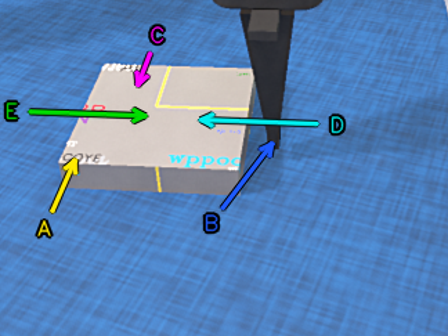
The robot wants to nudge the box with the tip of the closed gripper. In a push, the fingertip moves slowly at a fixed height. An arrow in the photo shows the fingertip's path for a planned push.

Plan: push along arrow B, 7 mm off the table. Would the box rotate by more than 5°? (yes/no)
yes
